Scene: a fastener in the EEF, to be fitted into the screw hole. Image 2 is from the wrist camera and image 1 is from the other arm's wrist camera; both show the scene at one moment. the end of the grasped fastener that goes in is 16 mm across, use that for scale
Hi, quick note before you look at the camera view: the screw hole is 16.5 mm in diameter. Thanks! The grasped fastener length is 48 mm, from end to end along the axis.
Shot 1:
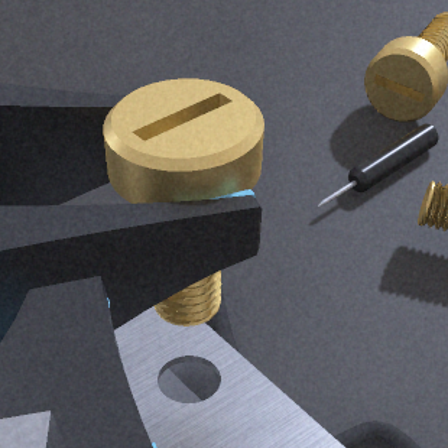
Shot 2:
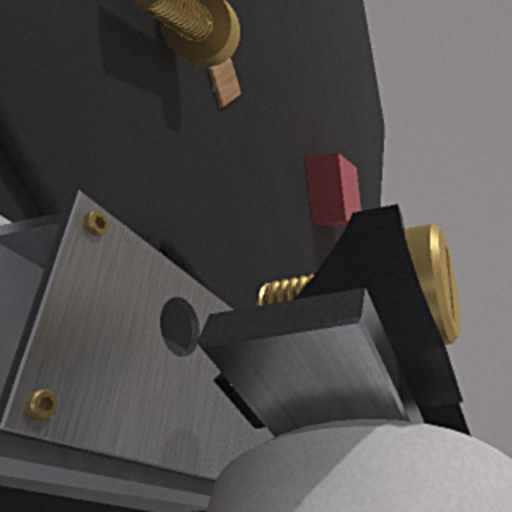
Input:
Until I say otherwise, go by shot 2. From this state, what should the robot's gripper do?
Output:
It's lined up and straight, so push it straight in.
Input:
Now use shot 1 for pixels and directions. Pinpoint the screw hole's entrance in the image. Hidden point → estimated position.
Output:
(189, 378)
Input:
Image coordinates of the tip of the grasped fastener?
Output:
(187, 304)
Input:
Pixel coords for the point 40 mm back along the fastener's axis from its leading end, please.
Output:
(184, 154)
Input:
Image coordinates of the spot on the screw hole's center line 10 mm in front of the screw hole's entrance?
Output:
(188, 352)
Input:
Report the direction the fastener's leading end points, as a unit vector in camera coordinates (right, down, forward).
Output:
[0.05, 0.63, 0.78]
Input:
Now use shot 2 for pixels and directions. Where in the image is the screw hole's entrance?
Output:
(180, 326)
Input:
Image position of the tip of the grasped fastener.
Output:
(271, 312)
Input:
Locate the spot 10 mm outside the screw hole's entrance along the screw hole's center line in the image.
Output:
(214, 321)
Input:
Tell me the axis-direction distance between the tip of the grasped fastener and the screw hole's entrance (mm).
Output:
26.5 mm
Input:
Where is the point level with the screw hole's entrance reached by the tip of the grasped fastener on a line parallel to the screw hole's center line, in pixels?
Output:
(180, 326)
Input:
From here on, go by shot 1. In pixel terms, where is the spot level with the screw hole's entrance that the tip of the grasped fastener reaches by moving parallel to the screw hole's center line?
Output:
(188, 379)
